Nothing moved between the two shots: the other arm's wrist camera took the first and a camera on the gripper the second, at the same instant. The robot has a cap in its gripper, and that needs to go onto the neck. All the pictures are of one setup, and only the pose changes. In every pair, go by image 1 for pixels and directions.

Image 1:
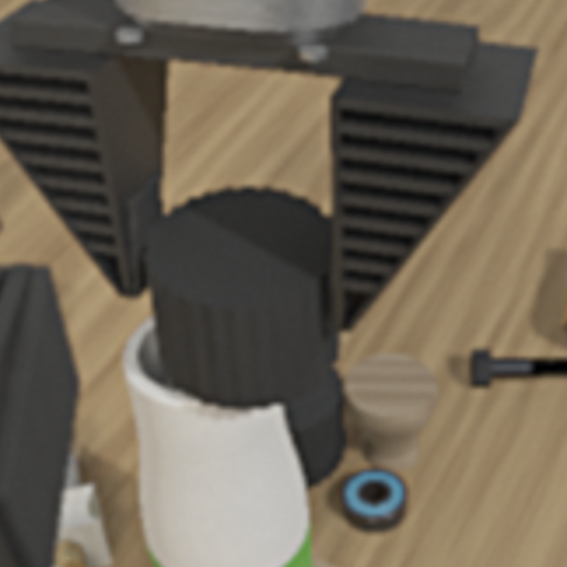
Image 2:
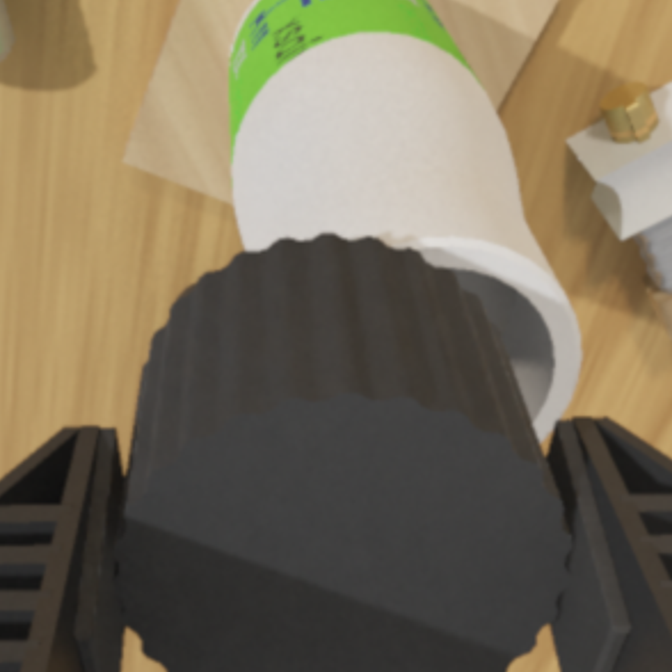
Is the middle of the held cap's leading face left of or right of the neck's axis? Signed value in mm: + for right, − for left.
+11.2
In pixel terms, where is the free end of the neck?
(198, 349)
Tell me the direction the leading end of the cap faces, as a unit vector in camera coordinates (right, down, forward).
[0.02, 0.75, 0.66]

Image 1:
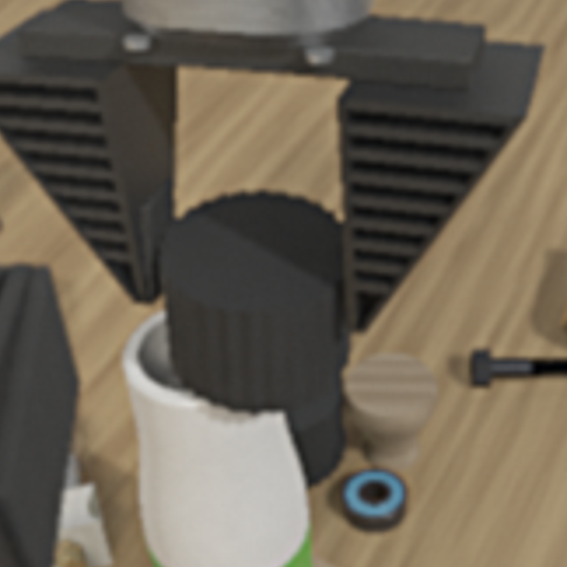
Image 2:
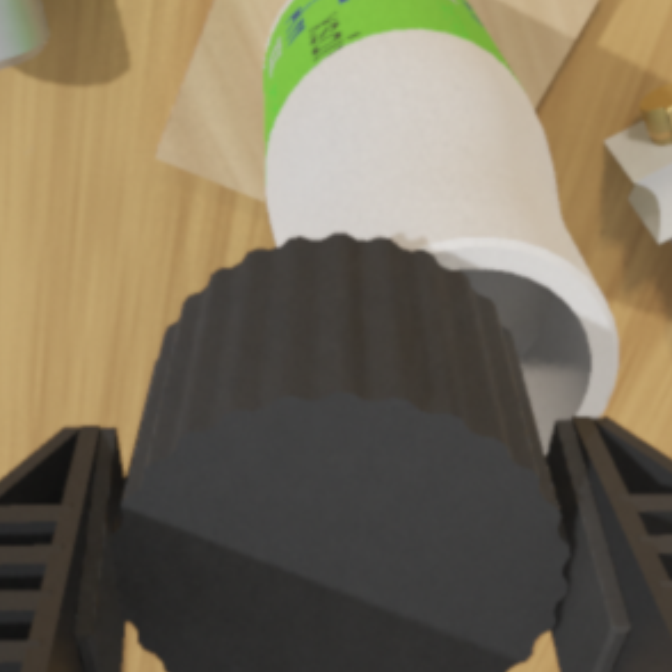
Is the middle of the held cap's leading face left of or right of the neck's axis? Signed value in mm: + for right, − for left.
+13.4
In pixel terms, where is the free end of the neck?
(198, 349)
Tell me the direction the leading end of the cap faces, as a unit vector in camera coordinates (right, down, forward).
[-0.01, 0.75, 0.66]

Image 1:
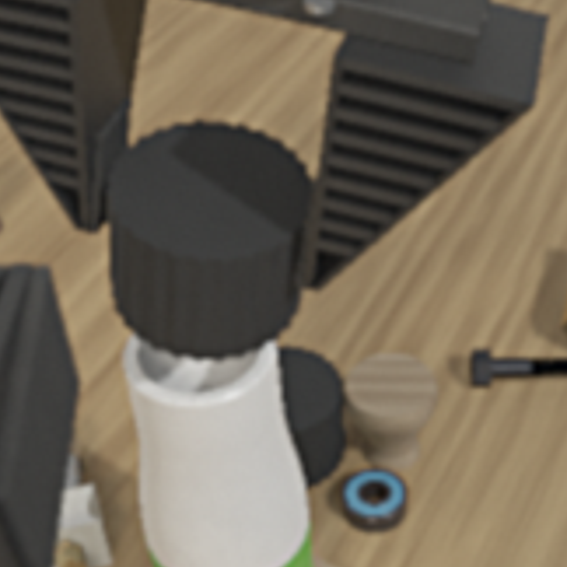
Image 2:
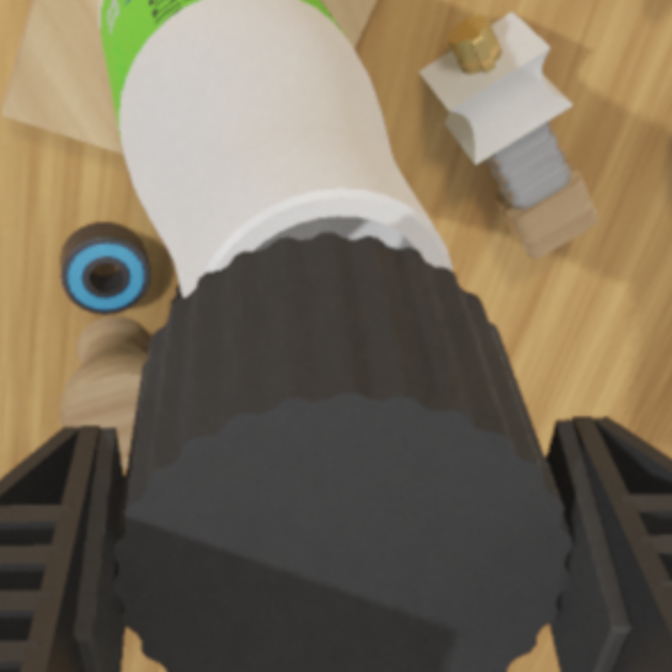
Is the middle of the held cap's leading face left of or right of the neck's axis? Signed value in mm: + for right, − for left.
+3.5
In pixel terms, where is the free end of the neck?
(198, 349)
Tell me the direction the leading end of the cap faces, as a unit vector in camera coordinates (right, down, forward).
[-0.10, 0.68, 0.73]

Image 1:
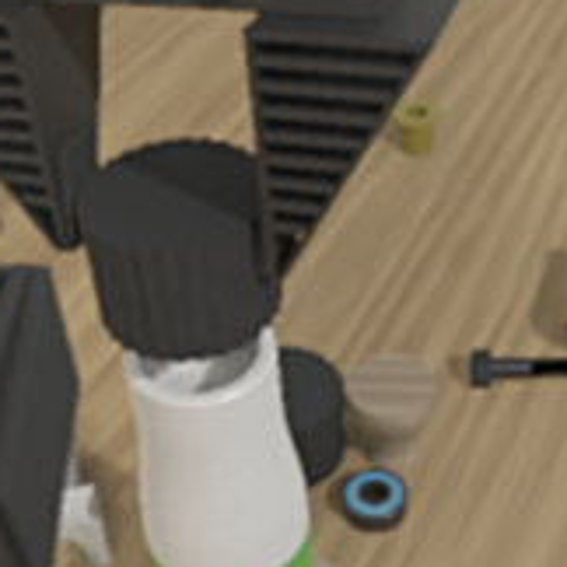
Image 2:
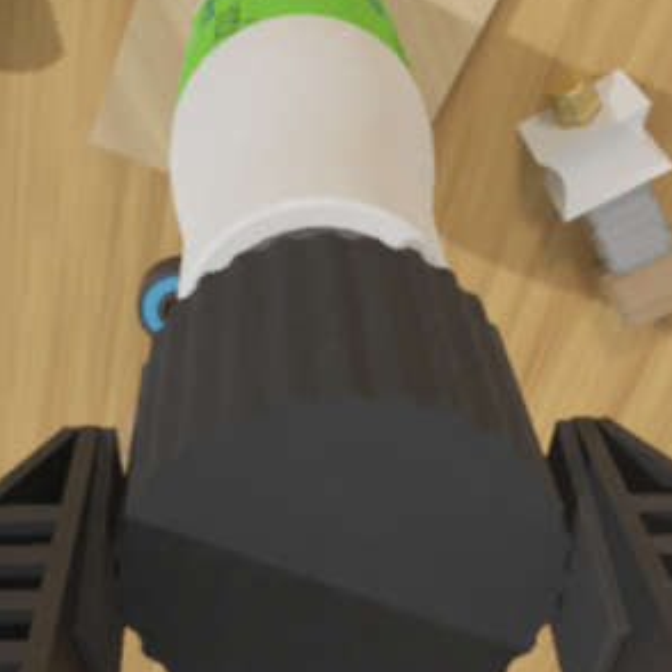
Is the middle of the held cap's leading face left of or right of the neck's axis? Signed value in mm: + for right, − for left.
0.0
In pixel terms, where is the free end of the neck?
(198, 349)
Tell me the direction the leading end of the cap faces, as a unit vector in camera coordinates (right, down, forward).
[0.05, 0.76, 0.65]
